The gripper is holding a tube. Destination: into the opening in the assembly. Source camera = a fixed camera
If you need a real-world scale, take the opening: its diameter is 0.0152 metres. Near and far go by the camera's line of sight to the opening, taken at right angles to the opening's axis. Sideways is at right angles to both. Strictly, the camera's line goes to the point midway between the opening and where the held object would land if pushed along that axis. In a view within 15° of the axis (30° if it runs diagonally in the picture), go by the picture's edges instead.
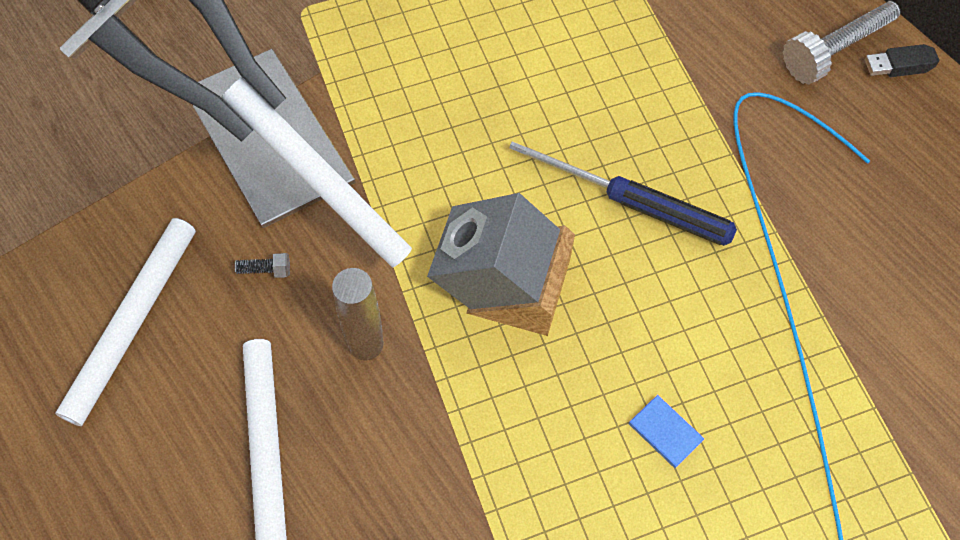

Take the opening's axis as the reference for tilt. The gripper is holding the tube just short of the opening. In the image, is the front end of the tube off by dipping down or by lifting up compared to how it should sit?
down
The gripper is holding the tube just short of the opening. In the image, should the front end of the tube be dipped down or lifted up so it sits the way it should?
up
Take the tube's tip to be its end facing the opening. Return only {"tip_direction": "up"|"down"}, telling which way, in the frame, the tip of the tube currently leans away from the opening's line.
{"tip_direction": "down"}
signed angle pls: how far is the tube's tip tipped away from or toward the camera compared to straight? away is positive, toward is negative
-22°
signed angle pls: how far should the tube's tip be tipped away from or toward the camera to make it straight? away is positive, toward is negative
+22°
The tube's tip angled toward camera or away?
toward
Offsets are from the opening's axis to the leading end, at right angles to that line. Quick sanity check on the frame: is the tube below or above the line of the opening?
Below
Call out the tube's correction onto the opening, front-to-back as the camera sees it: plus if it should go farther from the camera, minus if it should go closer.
-16 mm
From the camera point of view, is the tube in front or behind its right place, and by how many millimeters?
Behind, 16 mm
